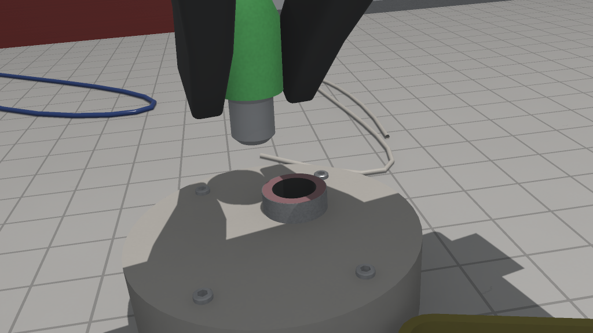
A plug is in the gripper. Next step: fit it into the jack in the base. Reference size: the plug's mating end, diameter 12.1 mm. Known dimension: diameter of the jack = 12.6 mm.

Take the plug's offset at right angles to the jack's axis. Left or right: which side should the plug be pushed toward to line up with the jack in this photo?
right
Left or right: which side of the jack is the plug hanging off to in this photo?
left
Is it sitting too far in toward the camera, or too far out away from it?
Too far out away from it
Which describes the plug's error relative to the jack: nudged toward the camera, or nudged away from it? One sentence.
It's nudged away from the camera.
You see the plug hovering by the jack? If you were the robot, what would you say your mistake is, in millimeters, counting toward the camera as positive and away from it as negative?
-3.9 mm
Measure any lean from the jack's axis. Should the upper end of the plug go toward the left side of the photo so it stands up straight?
Yes
